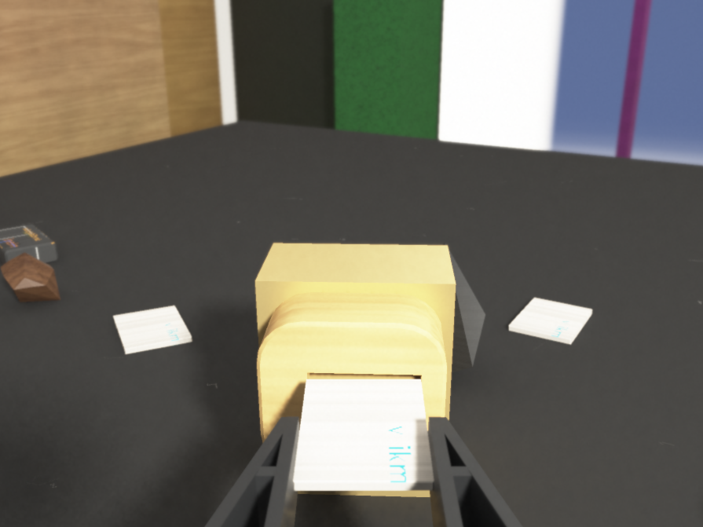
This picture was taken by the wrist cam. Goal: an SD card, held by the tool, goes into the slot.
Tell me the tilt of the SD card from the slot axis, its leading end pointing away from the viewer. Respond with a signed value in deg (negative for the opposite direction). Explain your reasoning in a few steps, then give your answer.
If it were straight, the SD card would be seen about 30° from end-on
It's seen about 33° from end-on
Its rear end leans 33 - 30 = 3° away from the viewer, so its leading end points toward the viewer
Answer: -3
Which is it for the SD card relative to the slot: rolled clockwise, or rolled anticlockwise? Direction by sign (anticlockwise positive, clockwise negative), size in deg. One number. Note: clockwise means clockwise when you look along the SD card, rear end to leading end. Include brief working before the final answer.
Across its leading end, its midline runs from (306, 382) to (420, 382)
Matched to the slot, that would run from (306, 382) to (420, 382)
So it's rolled about 0°
Answer: 0
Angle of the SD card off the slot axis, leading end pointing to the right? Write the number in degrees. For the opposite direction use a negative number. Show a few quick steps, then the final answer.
Leading end at (363, 382)
30 mm back along its center line: (363, 478)
If it were straight, that would be at (356, 469)
The difference has a component of 7.4 px to the right
At about 5.78 px/mm, that's 7.4 / 5.78 = 1.3 mm
Its rear end leans asin(1.3 / 30) = 2° that way, so its leading end points to the left
Answer: -2
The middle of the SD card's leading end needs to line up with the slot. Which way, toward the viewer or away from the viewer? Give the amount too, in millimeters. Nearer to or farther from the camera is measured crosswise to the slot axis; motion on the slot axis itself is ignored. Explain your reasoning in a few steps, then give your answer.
Leading end at (363, 382), slot at (364, 379)
Gap along the axis ≈ 3.6 mm
Pushed straight in, it lands at (364, 374)
Its miss has a component of 5.0 px toward the viewer
Scale that way ≈ 4.09 px/mm
Offset = 5.0 / 4.09 = 1.2 mm
Answer: 1.2 mm away
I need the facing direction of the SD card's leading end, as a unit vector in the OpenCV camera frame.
[0.00, -0.41, 0.91]
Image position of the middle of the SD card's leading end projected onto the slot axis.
(363, 388)
